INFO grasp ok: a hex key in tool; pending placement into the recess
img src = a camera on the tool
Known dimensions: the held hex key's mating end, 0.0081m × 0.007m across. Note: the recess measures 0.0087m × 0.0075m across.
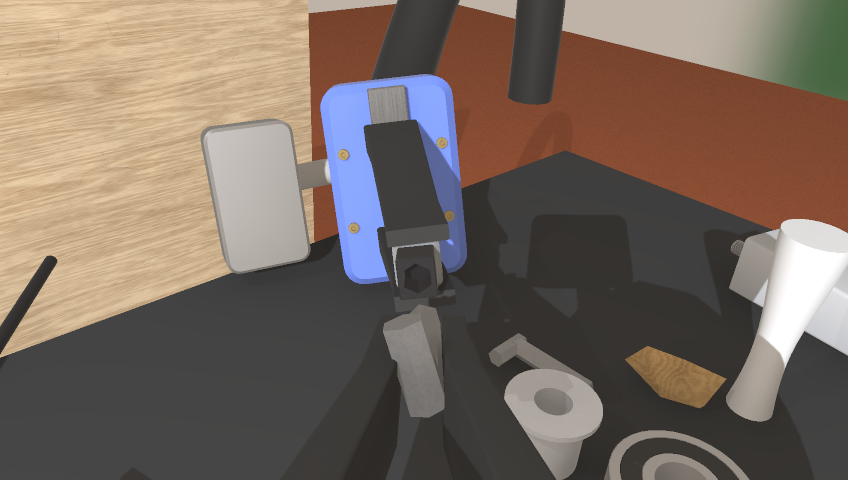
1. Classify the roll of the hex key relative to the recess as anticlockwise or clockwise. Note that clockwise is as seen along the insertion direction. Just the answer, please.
anticlockwise
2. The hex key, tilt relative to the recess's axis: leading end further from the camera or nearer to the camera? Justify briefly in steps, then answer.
If it were straight, the hex key would be seen about 23° from end-on
It's seen about 19° from end-on
Its tail end leans 23 - 19 = 4° nearer to the camera, so its leading end points further from the camera
So: further
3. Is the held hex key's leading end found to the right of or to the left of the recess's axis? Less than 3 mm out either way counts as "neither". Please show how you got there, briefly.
Leading end at (423, 319), recess at (416, 278)
Gap along the axis ≈ 21.5 mm
Pushed straight in, it lands at (424, 287)
Its miss has a component of 7.6 px to the right
Scale that way ≈ 3.71 px/mm
Offset = 7.6 / 3.71 = 2.0 mm
So: neither
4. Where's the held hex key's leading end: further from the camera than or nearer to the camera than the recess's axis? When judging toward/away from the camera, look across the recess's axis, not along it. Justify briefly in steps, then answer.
Leading end at (423, 319), recess at (416, 278)
Gap along the axis ≈ 21.5 mm
Pushed straight in, it lands at (424, 287)
Its miss has a component of 8.5 px further from the camera
Scale that way ≈ 3.48 px/mm
Offset = 8.5 / 3.48 = 2.4 mm
So: further
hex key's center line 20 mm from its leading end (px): (423, 350)
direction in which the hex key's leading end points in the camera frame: [0.00, -0.21, 0.98]
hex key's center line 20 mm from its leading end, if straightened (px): (423, 357)
